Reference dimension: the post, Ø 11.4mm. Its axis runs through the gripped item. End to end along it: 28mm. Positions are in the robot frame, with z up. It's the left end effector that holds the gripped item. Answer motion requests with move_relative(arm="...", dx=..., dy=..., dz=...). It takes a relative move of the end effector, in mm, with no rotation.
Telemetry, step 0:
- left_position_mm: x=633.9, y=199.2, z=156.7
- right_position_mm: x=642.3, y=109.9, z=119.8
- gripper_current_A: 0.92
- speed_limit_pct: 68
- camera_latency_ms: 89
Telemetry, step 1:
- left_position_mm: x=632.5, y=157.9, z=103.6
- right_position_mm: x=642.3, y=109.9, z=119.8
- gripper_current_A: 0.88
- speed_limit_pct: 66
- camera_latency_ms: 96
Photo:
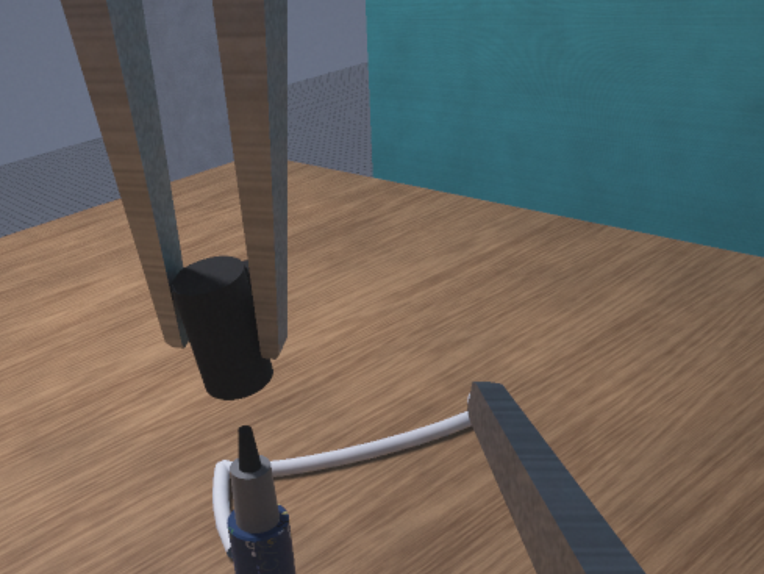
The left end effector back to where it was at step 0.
move_relative(arm="left", dx=1.4, dy=41.3, dz=53.1)
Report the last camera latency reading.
96 ms
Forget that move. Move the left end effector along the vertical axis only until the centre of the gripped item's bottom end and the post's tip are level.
move_relative(arm="left", dx=0.0, dy=0.0, dz=-13.1)
